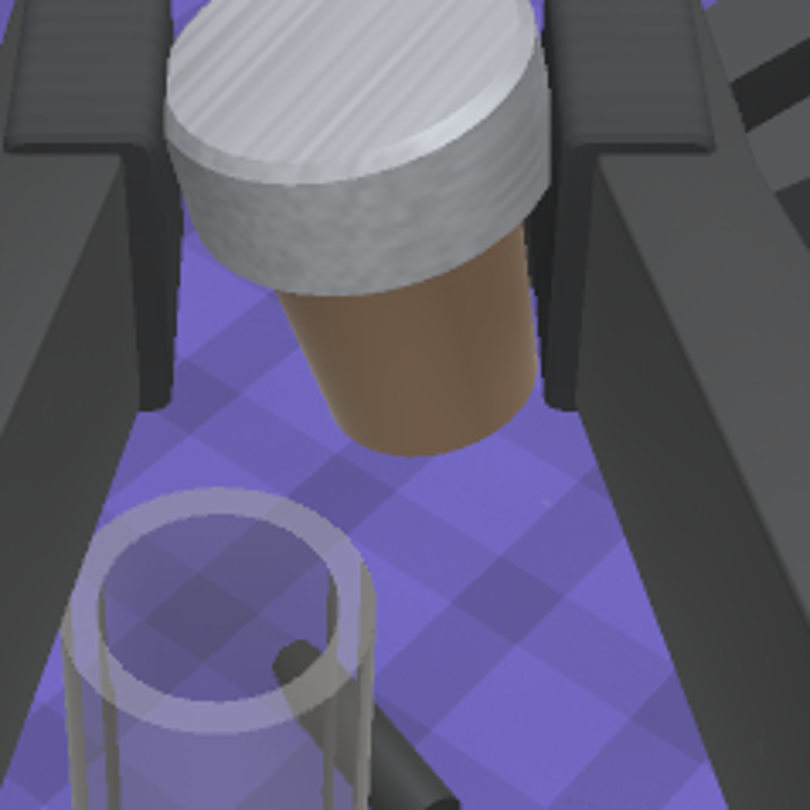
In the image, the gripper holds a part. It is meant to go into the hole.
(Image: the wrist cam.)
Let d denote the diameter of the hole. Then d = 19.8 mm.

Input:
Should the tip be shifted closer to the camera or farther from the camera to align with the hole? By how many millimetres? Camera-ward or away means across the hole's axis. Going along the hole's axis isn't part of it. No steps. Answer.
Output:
Farther, 1.8 mm
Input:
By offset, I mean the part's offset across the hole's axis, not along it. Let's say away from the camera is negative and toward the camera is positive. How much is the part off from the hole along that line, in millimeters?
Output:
+1.8 mm
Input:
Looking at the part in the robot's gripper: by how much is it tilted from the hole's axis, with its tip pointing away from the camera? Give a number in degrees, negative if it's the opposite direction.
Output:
-1
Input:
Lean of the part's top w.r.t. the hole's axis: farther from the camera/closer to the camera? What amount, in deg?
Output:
Farther, 1°
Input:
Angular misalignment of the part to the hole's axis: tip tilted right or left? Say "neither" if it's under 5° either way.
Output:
Right
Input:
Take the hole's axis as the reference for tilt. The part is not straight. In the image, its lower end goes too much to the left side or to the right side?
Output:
right
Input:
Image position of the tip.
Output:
(432,378)
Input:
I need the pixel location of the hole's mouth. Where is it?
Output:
(218,604)
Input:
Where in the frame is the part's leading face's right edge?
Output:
(537,362)
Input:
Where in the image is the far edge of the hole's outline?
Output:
(224,514)
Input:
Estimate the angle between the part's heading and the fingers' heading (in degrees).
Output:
93°
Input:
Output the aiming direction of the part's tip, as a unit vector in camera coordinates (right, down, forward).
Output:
[0.22, 0.78, 0.59]
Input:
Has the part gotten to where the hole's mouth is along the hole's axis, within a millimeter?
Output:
No
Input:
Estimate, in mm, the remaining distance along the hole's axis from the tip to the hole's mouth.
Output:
28.2 mm
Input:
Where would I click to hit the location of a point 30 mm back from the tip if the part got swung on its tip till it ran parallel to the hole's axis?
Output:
(451,59)
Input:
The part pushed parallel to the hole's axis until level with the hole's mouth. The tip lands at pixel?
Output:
(417,626)
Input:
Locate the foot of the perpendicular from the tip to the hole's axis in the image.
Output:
(215,355)
